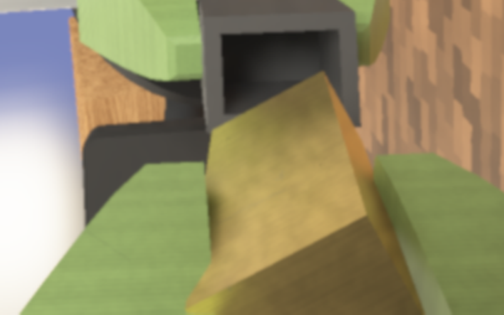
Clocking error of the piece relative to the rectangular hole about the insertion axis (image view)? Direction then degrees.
CCW 26.9 deg
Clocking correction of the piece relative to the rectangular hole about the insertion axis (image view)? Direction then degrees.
CW 26.9 deg
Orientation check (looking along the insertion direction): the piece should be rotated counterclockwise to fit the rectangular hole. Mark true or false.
False
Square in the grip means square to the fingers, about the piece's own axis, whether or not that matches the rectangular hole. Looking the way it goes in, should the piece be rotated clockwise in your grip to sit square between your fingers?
Yes
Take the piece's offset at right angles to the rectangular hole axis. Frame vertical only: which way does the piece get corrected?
Toward the top
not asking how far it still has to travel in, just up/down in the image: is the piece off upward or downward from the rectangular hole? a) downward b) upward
a
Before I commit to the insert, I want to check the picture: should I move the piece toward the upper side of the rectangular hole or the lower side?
Move it toward the upper side in the picture.
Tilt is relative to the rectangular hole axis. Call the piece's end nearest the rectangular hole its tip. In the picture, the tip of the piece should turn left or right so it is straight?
left
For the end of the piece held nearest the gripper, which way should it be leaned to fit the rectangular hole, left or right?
right
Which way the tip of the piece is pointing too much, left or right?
It points too much to the right.
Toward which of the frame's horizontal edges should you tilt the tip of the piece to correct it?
Toward the bottom edge
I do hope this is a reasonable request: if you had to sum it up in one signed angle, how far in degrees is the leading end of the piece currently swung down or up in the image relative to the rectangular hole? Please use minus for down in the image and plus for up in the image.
+2.3°
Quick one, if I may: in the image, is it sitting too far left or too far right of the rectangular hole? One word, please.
left
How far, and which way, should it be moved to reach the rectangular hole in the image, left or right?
2 mm right
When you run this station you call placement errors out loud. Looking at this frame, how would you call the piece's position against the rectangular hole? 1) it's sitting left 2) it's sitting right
1
